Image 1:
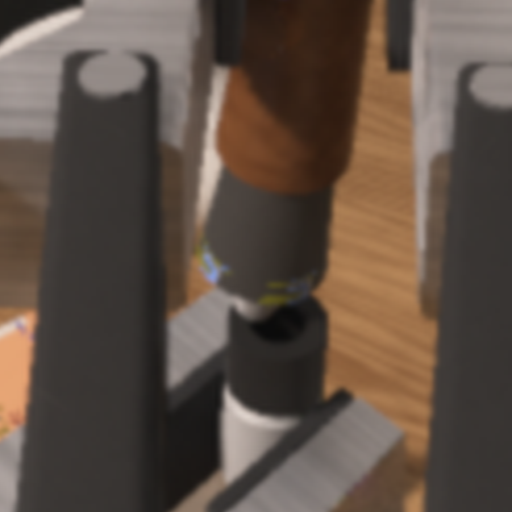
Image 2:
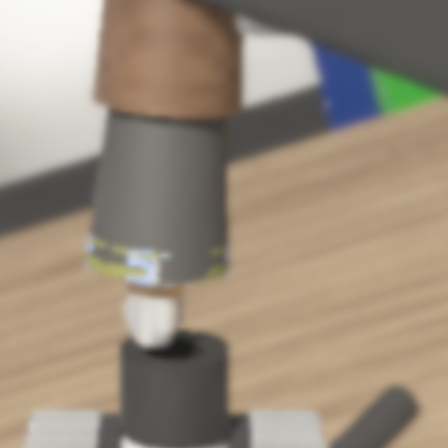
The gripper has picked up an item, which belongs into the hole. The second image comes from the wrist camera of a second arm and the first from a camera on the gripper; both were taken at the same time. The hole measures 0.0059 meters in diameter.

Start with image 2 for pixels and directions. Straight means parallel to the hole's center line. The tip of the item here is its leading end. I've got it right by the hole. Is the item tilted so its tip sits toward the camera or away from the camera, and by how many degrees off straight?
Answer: Tip toward the camera, 4°
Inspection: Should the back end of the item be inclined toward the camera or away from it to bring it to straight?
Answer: The back end should be inclined 4° toward the camera.
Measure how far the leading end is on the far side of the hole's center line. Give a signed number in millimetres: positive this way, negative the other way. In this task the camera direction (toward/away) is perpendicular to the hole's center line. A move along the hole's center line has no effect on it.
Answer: -1.6
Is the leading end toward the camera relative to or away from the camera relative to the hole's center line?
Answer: Toward
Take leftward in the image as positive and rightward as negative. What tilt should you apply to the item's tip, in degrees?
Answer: -4°
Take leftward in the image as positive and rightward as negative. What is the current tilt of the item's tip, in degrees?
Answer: 4°
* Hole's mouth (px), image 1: [278, 320]
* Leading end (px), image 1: [254, 308]
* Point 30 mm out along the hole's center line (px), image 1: [291, 97]
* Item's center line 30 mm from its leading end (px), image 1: [294, 86]
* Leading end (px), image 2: [152, 340]
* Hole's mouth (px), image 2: [174, 348]
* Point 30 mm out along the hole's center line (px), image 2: [173, 33]
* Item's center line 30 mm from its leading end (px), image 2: [172, 18]
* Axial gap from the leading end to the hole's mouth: 1.4 mm
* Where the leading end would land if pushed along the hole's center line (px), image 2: [152, 354]
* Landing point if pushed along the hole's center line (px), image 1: [253, 317]
